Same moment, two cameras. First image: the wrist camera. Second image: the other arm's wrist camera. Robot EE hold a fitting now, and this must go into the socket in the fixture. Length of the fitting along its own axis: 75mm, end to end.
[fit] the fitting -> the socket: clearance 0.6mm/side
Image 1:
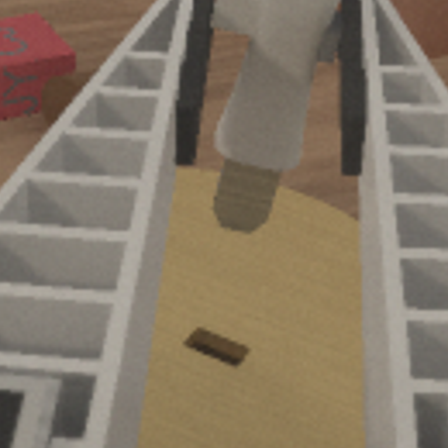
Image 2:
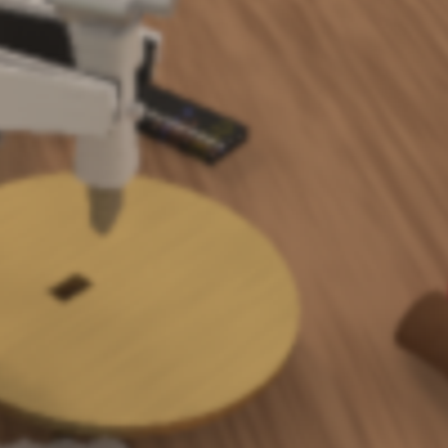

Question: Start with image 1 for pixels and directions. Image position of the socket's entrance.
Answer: (217, 346)
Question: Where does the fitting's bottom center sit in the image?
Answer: (235, 226)
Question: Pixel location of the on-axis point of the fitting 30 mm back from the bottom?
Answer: (280, 60)
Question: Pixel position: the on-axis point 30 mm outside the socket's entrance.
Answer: (239, 188)
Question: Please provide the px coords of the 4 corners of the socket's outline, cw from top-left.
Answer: (197, 326), (252, 348), (237, 367), (181, 344)
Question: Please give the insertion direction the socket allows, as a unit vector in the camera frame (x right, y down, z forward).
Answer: [-0.12, 0.89, 0.44]
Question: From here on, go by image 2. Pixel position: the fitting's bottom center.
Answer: (106, 227)
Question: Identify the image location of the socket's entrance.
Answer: (70, 287)
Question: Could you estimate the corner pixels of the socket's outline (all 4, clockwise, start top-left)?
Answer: (45, 291), (77, 272), (95, 284), (63, 303)
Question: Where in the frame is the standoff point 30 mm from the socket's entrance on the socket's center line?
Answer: (78, 170)
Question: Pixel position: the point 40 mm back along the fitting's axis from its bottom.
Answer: (106, 60)
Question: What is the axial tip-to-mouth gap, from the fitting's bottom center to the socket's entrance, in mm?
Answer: 18 mm
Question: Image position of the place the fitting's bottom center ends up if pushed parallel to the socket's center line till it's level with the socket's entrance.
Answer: (99, 297)
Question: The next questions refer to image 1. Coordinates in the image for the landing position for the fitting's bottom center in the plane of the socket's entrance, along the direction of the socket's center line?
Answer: (222, 319)
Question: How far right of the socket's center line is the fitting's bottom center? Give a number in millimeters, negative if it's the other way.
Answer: 0
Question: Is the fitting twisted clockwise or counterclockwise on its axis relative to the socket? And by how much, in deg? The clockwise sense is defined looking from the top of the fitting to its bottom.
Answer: Counterclockwise, 20.9 degrees
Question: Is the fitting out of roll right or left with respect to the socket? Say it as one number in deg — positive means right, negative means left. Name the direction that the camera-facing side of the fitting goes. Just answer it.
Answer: +20.9
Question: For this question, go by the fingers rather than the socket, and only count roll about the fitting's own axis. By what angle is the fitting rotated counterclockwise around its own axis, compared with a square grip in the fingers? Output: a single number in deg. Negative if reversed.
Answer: -2.4
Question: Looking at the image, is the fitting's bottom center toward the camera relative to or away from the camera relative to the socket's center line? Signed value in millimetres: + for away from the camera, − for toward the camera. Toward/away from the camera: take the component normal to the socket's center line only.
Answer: +7
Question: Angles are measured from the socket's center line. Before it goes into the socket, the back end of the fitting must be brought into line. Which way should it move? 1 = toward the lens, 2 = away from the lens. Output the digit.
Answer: 2
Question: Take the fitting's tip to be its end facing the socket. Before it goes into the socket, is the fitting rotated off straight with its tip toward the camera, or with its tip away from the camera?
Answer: It's rotated with its tip away from the camera.
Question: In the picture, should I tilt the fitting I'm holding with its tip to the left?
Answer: No
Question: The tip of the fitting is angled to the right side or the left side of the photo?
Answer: It is angled to the left side.
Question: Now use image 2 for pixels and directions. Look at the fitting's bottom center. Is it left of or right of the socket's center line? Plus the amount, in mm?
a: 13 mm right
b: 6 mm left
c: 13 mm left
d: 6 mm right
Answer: d
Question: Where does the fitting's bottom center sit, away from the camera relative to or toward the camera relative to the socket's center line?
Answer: Toward
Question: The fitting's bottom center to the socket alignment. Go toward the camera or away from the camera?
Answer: Away
